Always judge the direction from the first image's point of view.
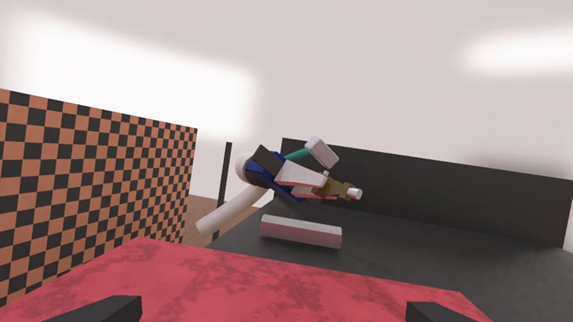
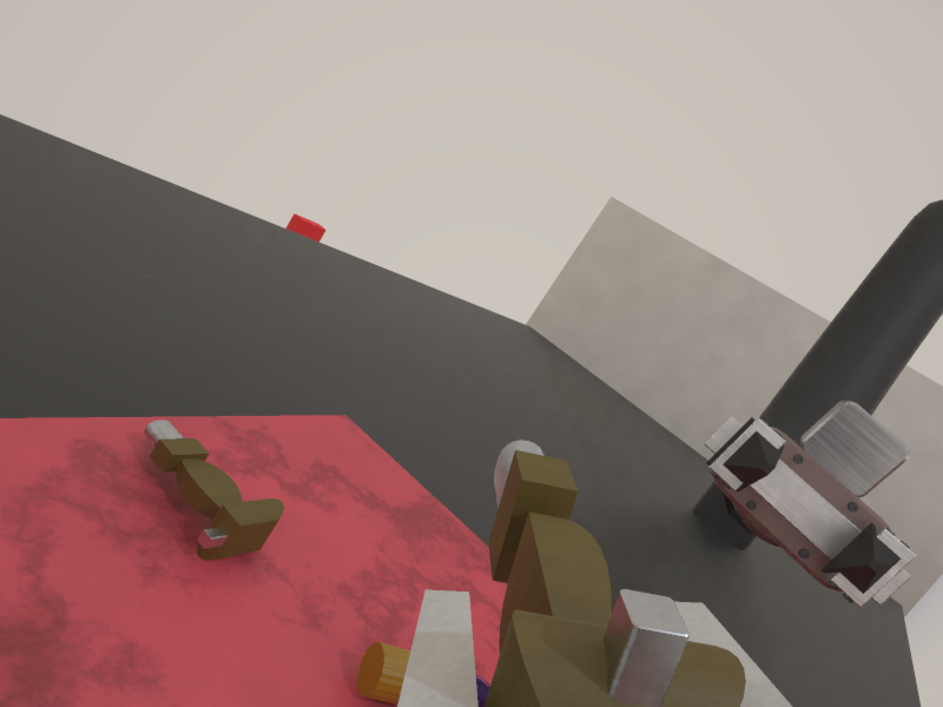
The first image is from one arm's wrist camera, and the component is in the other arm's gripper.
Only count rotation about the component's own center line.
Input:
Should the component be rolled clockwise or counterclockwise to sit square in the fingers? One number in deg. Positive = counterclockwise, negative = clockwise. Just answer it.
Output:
-9
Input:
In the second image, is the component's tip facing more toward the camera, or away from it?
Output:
away
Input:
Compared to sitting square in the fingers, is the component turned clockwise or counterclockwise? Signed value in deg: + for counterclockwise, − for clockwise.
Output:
+9
